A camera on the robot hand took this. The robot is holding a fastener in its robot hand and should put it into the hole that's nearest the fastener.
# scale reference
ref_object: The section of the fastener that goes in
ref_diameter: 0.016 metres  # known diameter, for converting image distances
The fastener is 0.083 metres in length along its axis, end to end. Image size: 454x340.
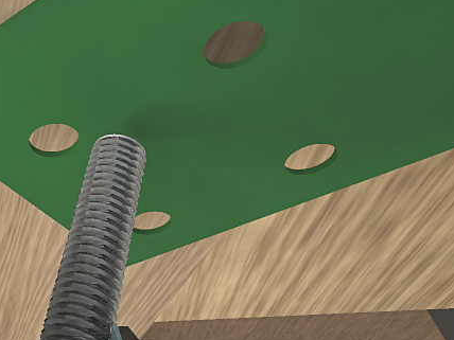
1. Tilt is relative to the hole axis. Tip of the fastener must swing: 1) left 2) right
1
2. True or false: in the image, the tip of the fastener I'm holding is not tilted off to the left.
True
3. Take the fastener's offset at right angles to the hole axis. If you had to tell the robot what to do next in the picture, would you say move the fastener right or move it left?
I'd say move it left.
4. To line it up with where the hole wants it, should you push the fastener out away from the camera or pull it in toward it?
Push out
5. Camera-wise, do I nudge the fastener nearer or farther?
farther
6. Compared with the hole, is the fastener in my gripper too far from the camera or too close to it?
It's too close to the camera.
